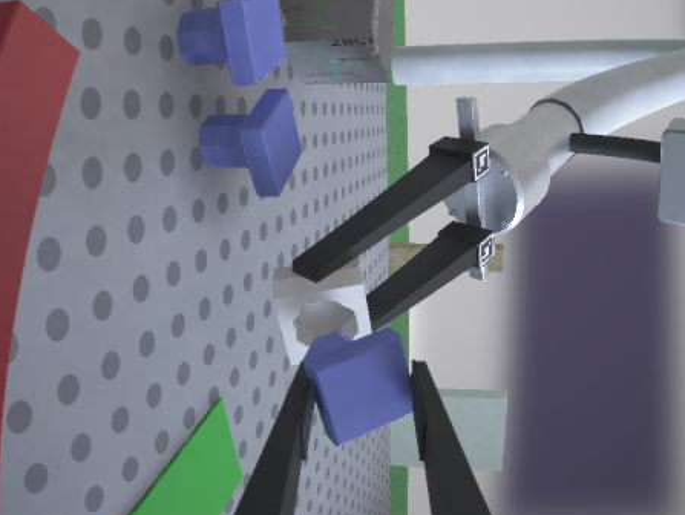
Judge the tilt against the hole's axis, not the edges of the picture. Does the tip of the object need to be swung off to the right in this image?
Yes.
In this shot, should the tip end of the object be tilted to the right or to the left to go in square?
It should be tilted to the right.
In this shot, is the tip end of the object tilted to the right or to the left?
It's tilted to the left.
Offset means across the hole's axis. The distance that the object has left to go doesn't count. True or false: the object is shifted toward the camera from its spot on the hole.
False
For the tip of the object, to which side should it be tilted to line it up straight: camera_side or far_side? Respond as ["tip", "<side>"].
["tip", "camera_side"]
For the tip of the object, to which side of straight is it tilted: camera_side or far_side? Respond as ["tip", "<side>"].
["tip", "far_side"]
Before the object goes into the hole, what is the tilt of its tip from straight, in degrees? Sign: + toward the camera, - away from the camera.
-16°
